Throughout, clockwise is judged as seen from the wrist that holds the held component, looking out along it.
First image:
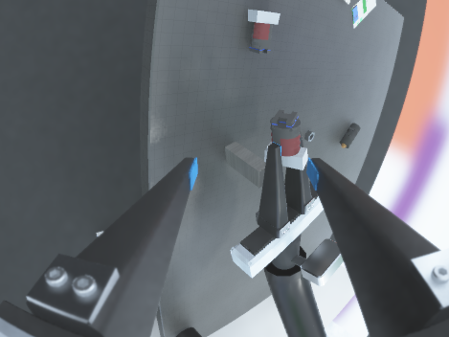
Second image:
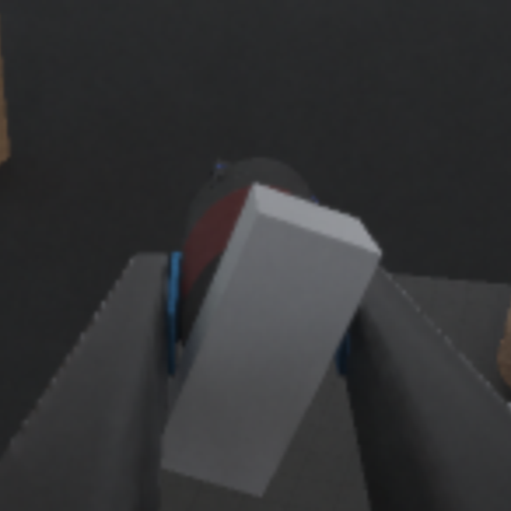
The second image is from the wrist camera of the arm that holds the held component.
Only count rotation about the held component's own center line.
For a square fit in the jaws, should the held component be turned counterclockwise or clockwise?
counterclockwise
